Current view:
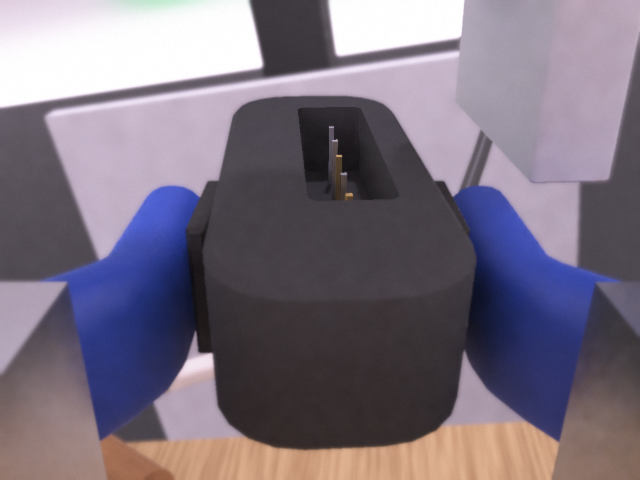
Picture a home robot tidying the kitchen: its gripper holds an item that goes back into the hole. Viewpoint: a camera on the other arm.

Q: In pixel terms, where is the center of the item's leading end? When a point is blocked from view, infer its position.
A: (517, 134)
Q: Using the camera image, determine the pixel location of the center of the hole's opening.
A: (339, 144)
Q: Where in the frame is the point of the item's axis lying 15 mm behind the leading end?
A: (534, 9)
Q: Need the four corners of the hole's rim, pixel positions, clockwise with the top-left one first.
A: (297, 107), (360, 106), (401, 199), (307, 201)
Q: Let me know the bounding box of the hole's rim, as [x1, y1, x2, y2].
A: [297, 106, 401, 201]
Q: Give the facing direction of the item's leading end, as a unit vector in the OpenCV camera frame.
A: [0.01, 0.90, 0.45]
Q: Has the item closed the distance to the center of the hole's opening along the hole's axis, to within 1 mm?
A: yes
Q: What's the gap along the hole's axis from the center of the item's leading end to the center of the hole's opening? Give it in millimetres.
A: 0.3 mm
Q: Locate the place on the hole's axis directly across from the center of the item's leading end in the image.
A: (339, 141)
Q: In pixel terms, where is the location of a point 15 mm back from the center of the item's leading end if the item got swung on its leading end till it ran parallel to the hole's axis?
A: (536, 9)
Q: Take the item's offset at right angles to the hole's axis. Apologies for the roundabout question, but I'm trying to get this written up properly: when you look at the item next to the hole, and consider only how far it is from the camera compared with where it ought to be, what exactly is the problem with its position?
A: It's too far from the camera
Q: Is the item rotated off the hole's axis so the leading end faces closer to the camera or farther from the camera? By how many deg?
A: 0 degrees
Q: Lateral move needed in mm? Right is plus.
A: -21.7 mm
